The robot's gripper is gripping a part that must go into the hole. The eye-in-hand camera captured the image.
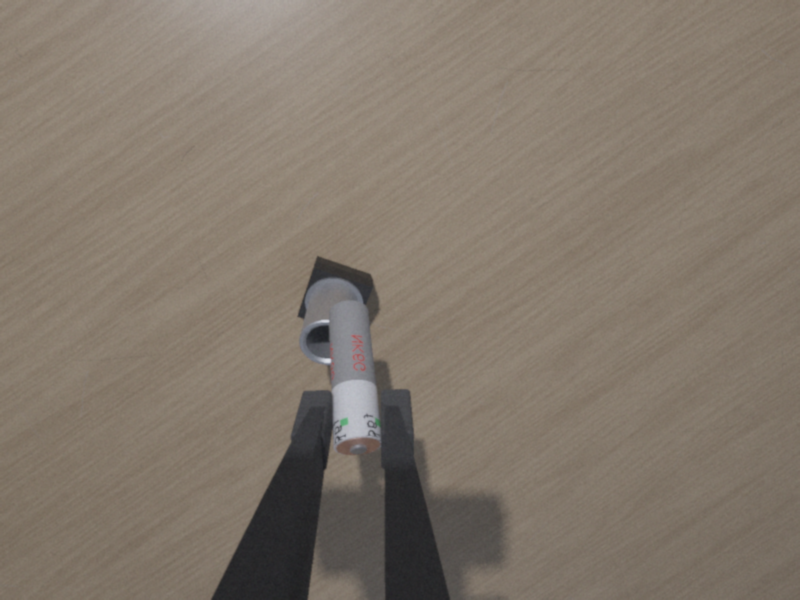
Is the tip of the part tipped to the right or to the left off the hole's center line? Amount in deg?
9° left
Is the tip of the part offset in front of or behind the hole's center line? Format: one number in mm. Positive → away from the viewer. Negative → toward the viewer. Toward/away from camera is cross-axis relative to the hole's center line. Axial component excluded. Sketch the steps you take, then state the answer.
Tip at (348, 312), hole at (327, 344)
Gap along the axis ≈ 3.7 mm
Pushed straight in, it lands at (349, 306)
Its miss has a component of 40.1 px toward the viewer
Scale that way ≈ 2.14 px/mm
Offset = 40.1 / 2.14 = 18.7 mm
Final answer: -18.7
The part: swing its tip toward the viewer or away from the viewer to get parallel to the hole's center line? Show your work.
If it were straight, the part would be seen about 34° from end-on
It's seen about 52° from end-on
Its rear end leans 52 - 34 = 18° away from the viewer, so its tip points toward the viewer
Final answer: Away
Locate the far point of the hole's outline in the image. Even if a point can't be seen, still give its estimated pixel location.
(324, 360)
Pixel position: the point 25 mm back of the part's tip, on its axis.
(352, 372)
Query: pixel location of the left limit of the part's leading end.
(328, 311)
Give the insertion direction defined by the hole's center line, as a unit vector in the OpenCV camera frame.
[-0.03, -0.53, 0.85]
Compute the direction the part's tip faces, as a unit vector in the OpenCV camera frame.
[-0.13, -0.77, 0.63]
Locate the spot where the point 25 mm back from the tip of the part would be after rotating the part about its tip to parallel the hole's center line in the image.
(343, 355)
